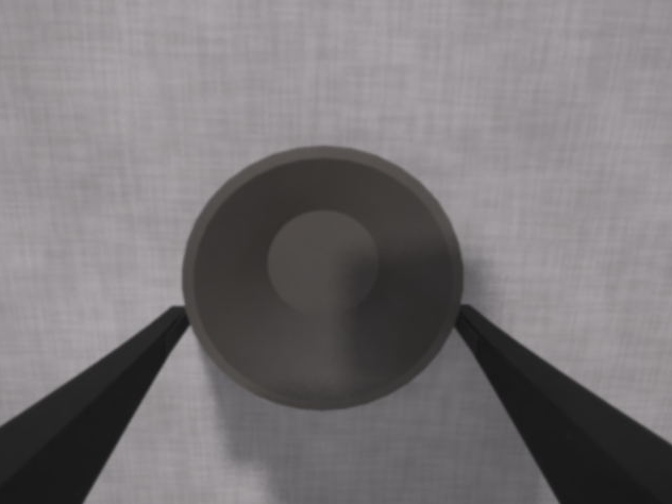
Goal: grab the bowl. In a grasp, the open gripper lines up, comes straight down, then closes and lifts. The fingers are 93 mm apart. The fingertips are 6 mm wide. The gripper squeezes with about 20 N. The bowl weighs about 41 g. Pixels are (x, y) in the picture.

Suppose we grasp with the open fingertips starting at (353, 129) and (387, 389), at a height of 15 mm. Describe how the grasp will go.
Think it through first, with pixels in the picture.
Way in: clear.
The fingers overlap it by 11 mm from their tips.
Width at the pads: 80 mm
Once gripped, the pads press on it about 20° from head-on.
Weight: about 41 g
Center of mass: (323, 272), 17 mm horizontally from the middle of where it's gripped
The pads can hold that.
Answer: It's held firmly, and lifts cleanly.
